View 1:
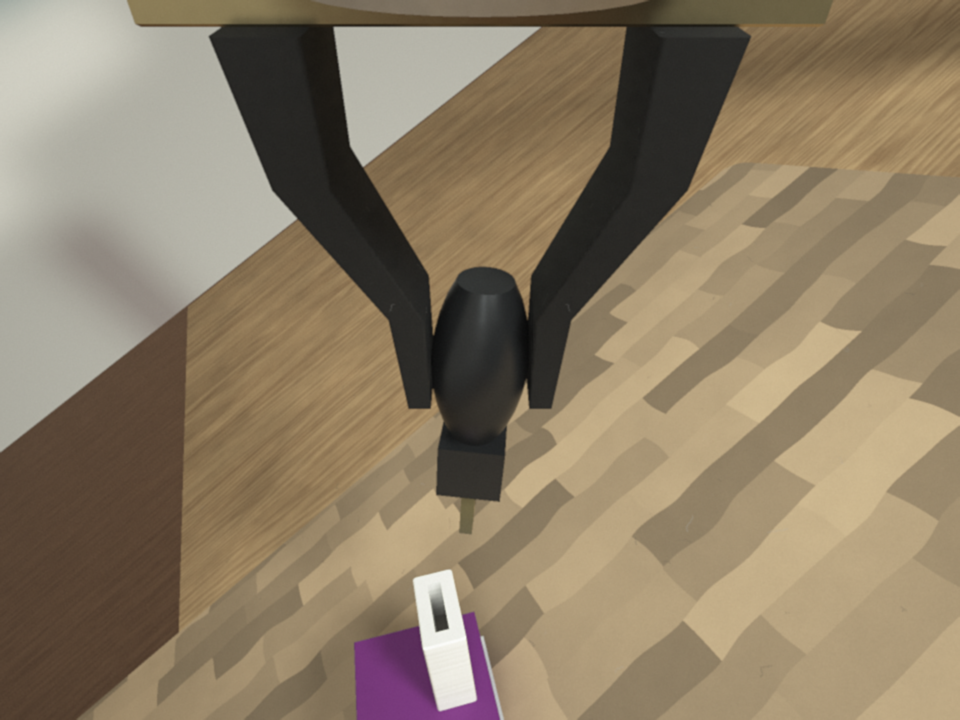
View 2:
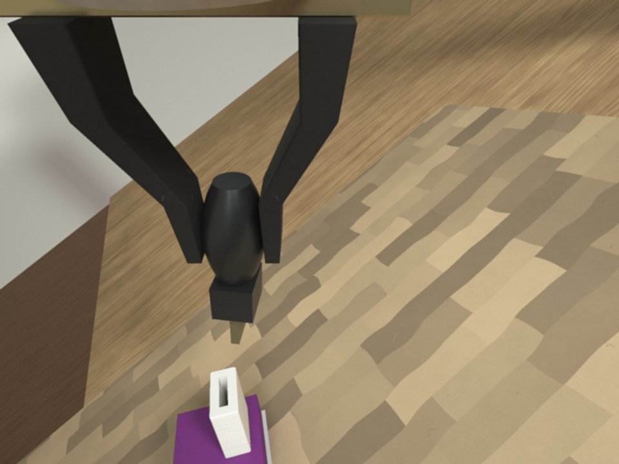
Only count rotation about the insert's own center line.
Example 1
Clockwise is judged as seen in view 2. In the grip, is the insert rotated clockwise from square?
yes
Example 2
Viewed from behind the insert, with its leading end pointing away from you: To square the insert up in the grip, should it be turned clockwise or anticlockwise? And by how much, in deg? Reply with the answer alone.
anticlockwise, 4.5°
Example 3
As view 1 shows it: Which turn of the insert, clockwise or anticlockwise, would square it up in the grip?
anticlockwise
